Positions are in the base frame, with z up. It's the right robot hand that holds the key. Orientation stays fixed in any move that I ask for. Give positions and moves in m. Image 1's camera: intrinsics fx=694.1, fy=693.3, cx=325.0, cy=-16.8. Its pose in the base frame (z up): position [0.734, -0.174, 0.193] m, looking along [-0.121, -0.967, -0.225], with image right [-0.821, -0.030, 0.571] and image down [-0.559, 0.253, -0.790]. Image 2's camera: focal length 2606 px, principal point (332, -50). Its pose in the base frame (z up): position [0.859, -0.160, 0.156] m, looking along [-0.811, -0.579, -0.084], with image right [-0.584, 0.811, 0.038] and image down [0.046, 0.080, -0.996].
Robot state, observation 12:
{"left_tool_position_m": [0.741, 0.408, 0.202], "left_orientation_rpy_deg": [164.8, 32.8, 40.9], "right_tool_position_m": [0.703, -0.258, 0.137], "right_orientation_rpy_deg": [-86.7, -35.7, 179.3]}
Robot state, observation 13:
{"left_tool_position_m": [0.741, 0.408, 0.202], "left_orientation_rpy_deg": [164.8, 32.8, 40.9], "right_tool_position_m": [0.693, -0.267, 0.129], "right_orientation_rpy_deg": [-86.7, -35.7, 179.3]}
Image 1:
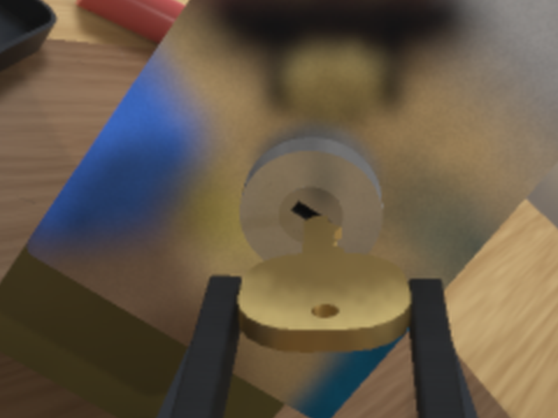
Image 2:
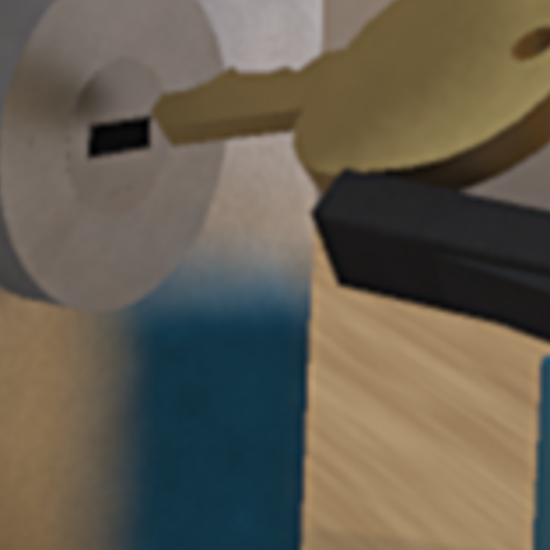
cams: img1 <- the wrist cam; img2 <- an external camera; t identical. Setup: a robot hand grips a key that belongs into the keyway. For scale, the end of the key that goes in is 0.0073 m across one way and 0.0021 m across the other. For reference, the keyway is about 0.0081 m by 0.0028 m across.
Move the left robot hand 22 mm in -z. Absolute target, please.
[0.741, 0.408, 0.180]
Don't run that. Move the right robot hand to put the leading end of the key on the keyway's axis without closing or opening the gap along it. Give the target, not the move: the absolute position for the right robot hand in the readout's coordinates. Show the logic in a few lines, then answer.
Now at [0.693, -0.267, 0.129]
Move by [0.001, 0.000, -0.002]
x: 0.693 + 0.001 = 0.694
y: -0.267 + 0.000 = -0.267
z: 0.129 - 0.002 = 0.127
Answer: [0.694, -0.267, 0.127]
